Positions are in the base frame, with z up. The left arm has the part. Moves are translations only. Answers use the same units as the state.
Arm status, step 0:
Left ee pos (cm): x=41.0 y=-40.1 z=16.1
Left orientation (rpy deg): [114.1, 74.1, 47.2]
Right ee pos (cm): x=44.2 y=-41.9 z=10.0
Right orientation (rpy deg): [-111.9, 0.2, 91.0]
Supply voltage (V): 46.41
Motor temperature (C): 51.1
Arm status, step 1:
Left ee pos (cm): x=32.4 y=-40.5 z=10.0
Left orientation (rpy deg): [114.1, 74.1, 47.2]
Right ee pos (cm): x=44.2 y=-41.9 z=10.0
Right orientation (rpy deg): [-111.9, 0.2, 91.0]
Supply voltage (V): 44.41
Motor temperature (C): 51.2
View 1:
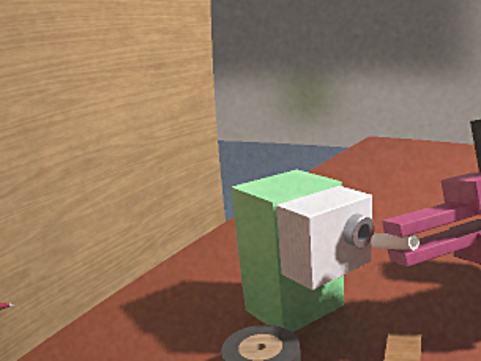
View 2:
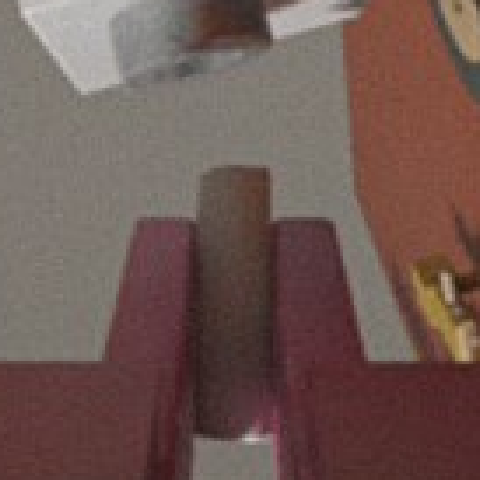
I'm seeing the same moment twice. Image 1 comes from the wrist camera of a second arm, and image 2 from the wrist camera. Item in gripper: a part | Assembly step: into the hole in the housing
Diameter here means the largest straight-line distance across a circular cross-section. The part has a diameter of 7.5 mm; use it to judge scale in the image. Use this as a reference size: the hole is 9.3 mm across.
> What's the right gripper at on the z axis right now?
10.0
